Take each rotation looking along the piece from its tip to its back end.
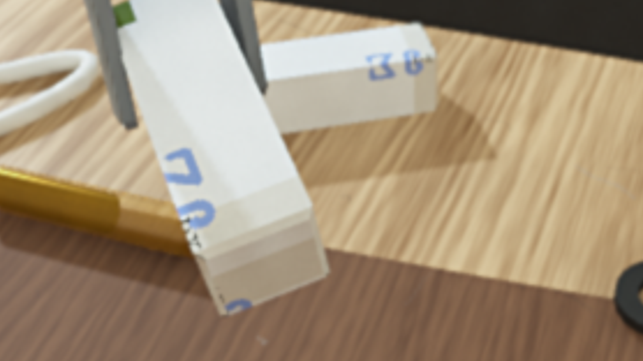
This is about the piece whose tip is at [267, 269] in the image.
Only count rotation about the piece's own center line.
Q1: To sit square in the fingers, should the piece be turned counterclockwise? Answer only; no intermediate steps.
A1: no
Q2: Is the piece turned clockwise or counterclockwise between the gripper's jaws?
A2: counterclockwise
